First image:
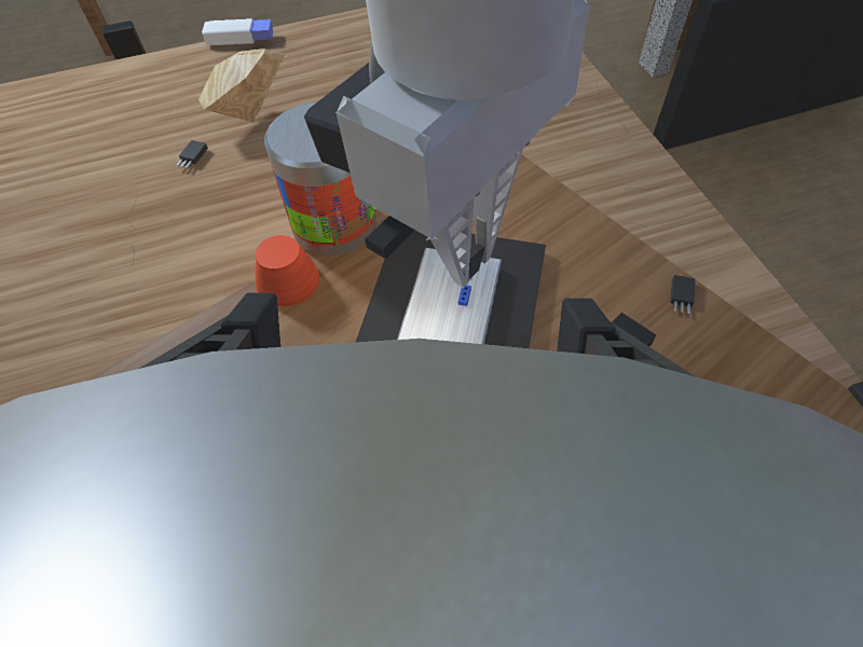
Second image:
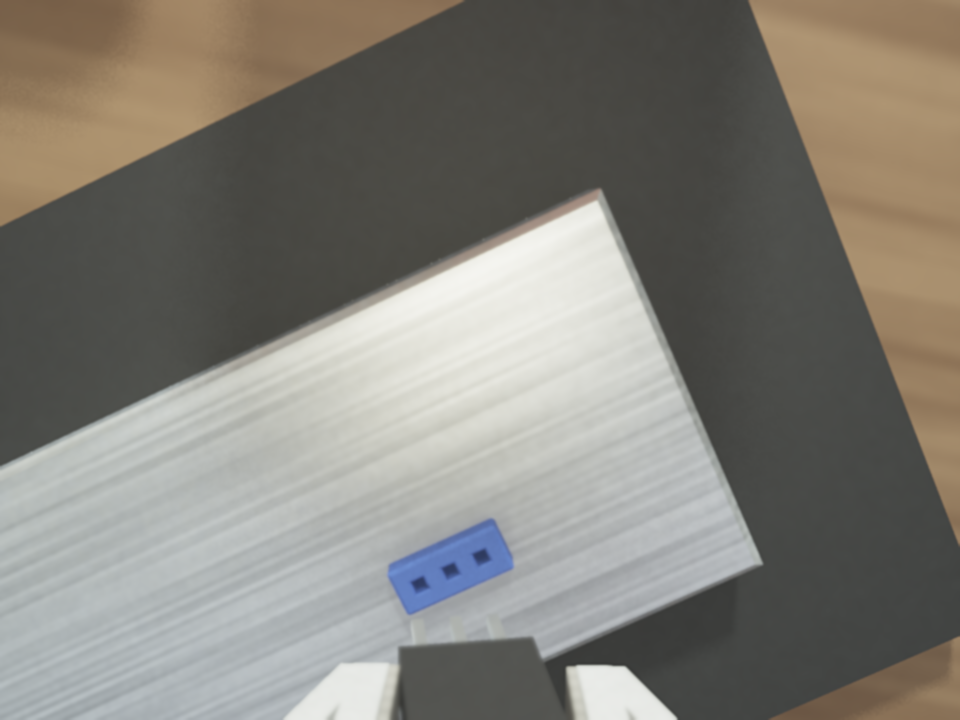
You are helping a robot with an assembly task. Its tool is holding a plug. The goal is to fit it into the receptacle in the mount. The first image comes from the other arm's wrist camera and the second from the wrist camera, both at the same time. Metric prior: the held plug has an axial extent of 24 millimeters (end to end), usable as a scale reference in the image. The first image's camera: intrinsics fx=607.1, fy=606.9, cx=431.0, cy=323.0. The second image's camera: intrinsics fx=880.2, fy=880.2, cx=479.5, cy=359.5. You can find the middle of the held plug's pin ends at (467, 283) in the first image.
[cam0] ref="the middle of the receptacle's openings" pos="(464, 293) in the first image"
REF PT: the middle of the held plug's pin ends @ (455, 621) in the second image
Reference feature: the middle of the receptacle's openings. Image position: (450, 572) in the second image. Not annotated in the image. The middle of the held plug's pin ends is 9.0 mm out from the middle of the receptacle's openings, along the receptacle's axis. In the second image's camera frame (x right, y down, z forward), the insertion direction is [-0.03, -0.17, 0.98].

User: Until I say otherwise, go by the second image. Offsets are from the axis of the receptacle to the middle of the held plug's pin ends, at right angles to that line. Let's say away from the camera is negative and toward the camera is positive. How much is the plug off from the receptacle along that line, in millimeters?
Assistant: -0.9 mm

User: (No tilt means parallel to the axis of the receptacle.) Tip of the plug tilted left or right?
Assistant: Left

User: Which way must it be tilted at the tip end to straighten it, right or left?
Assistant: right

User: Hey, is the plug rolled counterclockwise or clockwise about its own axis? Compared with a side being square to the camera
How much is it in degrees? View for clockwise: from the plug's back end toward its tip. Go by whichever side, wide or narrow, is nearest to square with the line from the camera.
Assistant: 13° clockwise

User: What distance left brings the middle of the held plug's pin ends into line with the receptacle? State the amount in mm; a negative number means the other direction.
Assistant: 0.4

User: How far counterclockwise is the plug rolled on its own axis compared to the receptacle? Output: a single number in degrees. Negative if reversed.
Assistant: -25

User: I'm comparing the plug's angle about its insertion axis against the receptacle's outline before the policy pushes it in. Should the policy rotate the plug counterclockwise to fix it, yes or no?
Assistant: Yes.

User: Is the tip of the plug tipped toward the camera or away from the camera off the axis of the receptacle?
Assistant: toward

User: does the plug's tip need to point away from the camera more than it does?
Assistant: yes
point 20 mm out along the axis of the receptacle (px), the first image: (465, 269)
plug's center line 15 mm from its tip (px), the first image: (471, 263)
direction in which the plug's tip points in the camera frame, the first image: [-0.11, 0.61, 0.79]
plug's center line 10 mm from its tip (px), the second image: (471, 685)
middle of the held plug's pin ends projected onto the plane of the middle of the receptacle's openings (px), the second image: (455, 580)
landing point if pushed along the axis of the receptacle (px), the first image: (466, 293)

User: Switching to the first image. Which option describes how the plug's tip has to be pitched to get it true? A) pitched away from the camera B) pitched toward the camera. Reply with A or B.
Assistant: A

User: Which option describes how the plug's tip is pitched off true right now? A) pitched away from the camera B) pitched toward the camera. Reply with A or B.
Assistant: B
